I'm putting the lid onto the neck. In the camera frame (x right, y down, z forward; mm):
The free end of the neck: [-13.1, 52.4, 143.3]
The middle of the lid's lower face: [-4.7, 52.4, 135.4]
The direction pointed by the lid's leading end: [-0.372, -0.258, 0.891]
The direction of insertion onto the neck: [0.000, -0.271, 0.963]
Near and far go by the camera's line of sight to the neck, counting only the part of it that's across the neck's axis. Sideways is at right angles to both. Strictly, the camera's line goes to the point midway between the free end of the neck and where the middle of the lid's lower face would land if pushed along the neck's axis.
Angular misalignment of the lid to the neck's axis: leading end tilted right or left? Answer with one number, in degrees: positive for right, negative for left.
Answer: -21.8
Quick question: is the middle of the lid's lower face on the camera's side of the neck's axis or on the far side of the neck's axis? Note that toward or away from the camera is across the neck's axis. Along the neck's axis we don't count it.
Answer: Camera's side
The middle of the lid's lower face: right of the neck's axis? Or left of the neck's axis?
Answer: Right
